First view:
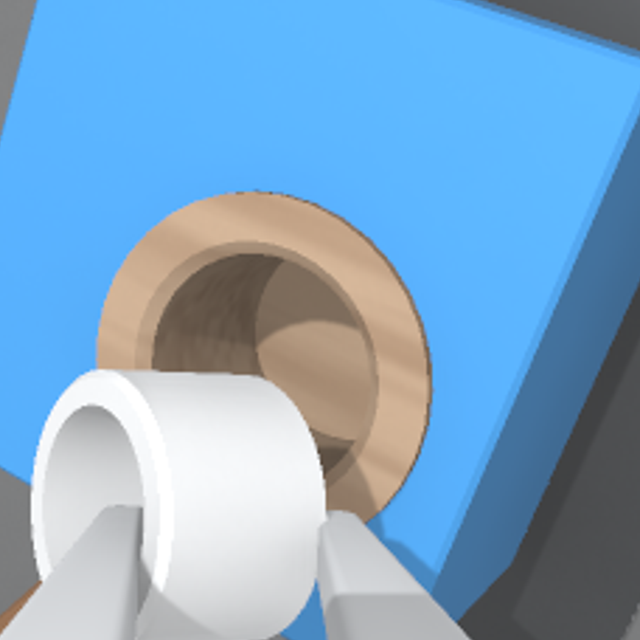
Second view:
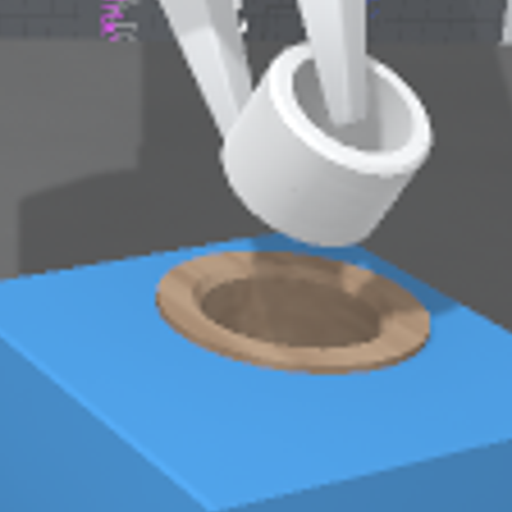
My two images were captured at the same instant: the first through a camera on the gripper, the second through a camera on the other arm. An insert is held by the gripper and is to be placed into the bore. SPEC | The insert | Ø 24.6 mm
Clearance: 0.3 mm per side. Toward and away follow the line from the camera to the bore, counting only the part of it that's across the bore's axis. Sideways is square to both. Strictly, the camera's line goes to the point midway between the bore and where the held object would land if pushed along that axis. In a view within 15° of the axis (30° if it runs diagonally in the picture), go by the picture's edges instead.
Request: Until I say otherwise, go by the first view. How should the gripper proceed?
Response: Tilt the insert's tail end 20° down in the image and 22° closer to the camera, pivoting on its leading end. Shift the insert 11.3 mm up in the image and 1.0 mm farther from the camera. Then guide it straight in.
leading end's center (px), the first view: x=241, y=506
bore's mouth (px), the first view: x=250, y=375
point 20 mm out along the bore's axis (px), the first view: x=154, y=411
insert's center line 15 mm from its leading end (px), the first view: x=102, y=509
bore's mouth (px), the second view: x=292, y=304
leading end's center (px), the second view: x=301, y=179
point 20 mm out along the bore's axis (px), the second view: x=308, y=171
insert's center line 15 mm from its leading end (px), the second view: x=348, y=109
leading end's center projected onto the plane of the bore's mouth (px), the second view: x=290, y=272
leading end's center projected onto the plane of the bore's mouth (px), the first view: x=304, y=471
